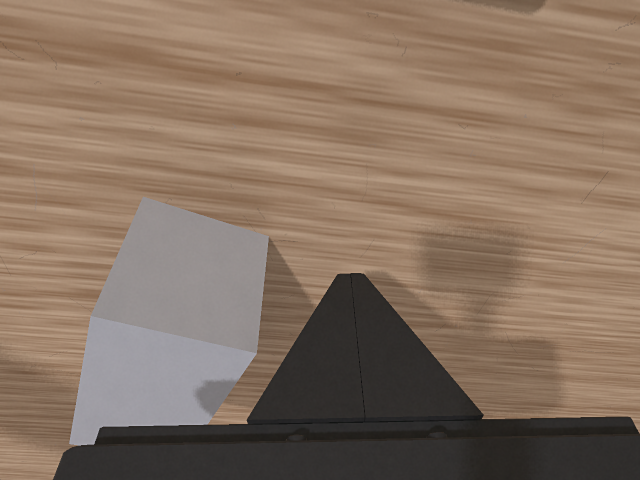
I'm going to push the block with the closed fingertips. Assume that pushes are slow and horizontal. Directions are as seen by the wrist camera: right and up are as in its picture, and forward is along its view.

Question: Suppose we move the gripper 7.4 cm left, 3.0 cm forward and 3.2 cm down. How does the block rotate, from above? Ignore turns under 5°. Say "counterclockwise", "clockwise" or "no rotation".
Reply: counterclockwise

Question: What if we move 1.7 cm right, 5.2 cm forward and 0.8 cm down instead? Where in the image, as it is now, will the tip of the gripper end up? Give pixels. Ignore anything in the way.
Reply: (379, 283)

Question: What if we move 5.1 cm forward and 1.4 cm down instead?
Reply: (342, 296)
